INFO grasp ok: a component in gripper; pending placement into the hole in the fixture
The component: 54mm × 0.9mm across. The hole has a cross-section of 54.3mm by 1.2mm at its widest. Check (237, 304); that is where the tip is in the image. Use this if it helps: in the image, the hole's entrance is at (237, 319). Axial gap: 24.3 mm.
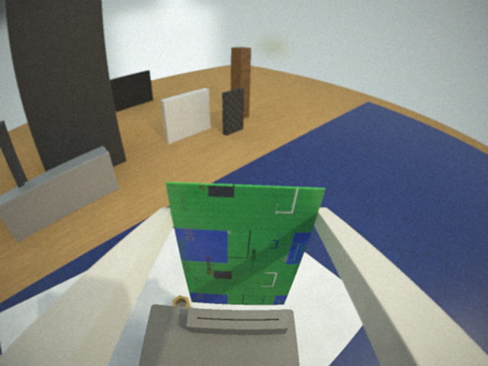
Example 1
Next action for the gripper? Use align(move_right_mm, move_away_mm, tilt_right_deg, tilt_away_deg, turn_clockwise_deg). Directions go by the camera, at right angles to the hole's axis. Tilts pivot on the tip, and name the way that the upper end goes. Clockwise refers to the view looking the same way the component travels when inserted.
align(0.0, 0.0, -2, 0, 0)
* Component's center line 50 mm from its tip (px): (241, 253)
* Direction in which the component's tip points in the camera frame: [-0.05, 0.81, 0.59]
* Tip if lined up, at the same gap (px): (237, 304)
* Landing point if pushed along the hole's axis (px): (237, 319)
